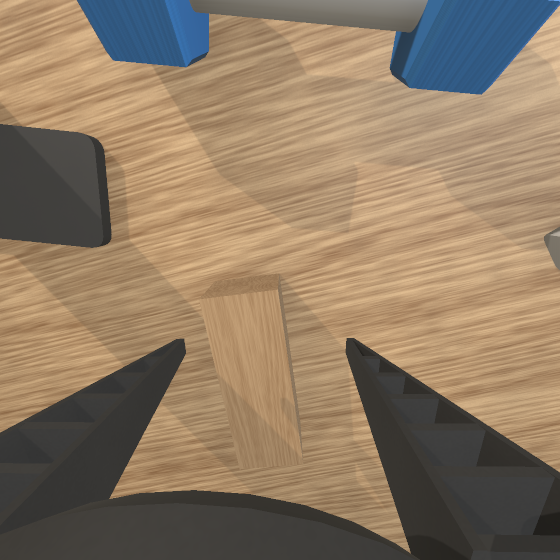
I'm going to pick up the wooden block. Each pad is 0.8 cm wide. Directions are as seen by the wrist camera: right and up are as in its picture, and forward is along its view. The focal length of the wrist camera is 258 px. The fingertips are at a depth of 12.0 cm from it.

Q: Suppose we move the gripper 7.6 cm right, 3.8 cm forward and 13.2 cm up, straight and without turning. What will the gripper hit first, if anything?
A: The table

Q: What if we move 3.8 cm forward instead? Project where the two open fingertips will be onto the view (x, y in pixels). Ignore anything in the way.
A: (207, 330) and (329, 329)

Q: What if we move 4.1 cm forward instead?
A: (209, 329) and (329, 328)

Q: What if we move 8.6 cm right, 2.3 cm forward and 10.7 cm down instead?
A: (354, 526) and (491, 528)

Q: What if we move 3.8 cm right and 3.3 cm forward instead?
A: (268, 332) and (395, 331)

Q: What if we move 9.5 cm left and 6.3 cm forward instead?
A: (84, 323) and (189, 323)

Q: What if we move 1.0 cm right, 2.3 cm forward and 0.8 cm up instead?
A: (218, 320) and (353, 319)

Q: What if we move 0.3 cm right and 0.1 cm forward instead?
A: (192, 345) and (352, 344)

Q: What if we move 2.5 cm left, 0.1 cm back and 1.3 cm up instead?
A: (129, 319) and (291, 318)
